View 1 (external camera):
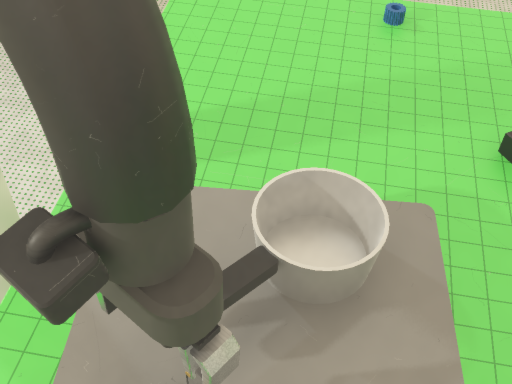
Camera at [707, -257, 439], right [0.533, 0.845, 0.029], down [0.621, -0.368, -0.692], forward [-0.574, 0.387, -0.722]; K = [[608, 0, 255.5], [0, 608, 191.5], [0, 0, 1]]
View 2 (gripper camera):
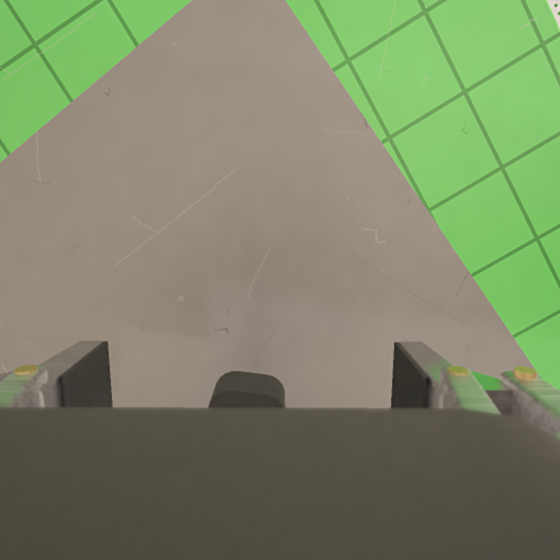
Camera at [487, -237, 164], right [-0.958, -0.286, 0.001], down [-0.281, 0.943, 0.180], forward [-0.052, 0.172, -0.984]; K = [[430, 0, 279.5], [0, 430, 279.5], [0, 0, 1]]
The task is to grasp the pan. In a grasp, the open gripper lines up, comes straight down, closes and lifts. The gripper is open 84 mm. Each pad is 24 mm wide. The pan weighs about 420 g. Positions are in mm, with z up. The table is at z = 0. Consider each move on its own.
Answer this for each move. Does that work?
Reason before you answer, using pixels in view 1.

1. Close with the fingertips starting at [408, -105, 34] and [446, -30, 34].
Open fingertips: [206, 237] and [303, 231]
Their height above the table: 34 mm
Way in: clear.
The fingers overlap it by 23 mm from their tips.
Width at the pads: 8 mm
Once gripped, the pads press on it about 10° from head-on.
Weight: about 420 g
Center of mass: [309, 245], 48 mm horizontally from the middle of where it's gripped
The pads can hold that.
Answer: Yes

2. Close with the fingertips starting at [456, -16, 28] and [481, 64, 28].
Open fingertips: [322, 237] and [410, 220]
Their height above the table: 28 mm
Way in: clear.
The fingers overlap it by 29 mm from their tips.
Width at the pads: 8 mm
Once gripped, the pads press on it about 15° from head-on.
Weight: about 420 g
Center of mass: [309, 245], 61 mm horizontally from the middle of where it's gripped
The pads can hold that.
Answer: Yes

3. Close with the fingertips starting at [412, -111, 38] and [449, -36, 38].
Open fingertips: [203, 239] and [301, 233]
Their height above the table: 38 mm
Way in: clear.
The fingers overlap it by 18 mm from their tips.
Width at the pads: 7 mm
Once gripped, the pads press on it about 10° from head-on.
Weight: about 420 g
Center of mass: [309, 245], 48 mm horizontally from the middle of where it's gripped
The pads can hold that.
Answer: Yes
